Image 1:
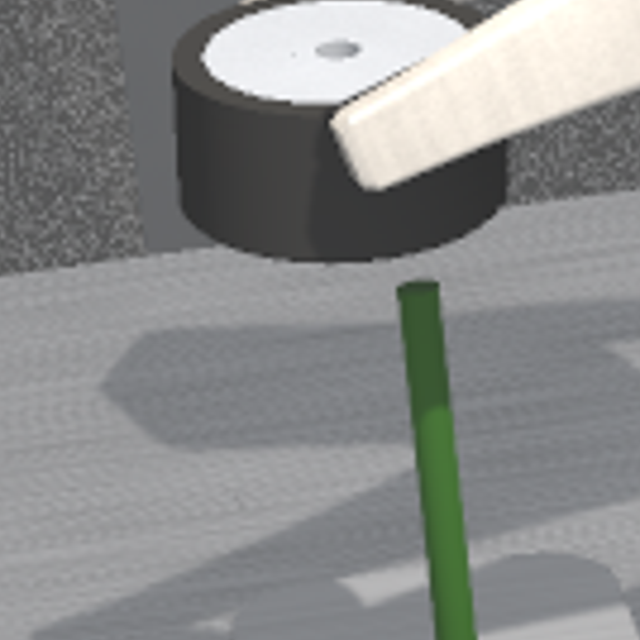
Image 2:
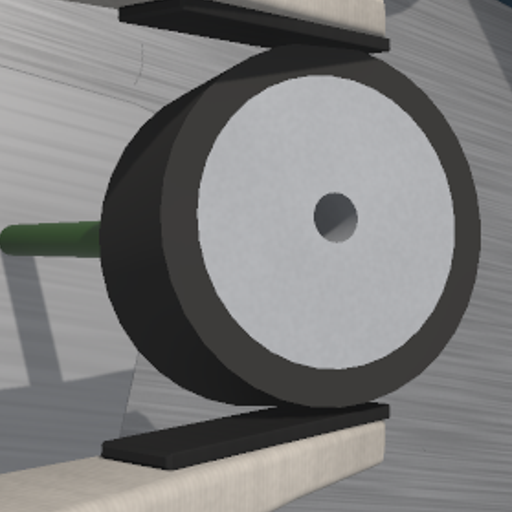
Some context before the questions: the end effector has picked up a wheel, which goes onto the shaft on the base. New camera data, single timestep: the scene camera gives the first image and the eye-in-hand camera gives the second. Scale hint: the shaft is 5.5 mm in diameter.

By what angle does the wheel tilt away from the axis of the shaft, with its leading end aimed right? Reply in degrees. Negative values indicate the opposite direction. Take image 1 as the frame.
-4

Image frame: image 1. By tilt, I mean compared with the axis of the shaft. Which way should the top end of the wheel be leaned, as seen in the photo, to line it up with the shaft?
Left

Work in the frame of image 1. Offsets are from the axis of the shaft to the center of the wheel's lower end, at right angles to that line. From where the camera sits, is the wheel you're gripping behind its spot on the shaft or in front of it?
In front

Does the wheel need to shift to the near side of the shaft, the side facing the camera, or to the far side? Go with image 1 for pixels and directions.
far

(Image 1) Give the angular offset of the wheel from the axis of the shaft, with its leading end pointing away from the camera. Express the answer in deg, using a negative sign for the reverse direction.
5

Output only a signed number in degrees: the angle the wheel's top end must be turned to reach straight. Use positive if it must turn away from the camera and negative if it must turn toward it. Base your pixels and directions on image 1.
5
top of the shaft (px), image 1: [417, 287]
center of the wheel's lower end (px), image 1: [343, 197]
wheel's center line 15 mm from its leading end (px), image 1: [339, 87]
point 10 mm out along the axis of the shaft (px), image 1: [409, 212]
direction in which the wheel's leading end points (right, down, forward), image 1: [0.07, 0.89, 0.45]
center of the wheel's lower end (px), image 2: [258, 237]
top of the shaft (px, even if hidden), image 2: [152, 238]
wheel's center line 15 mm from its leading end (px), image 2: [314, 223]
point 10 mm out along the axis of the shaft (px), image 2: [184, 238]
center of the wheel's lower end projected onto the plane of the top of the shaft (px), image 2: [210, 238]
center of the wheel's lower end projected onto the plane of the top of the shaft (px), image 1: [355, 300]

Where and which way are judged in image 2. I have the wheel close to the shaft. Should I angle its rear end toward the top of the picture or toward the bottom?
Bottom

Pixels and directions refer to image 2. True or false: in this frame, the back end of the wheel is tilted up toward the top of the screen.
True
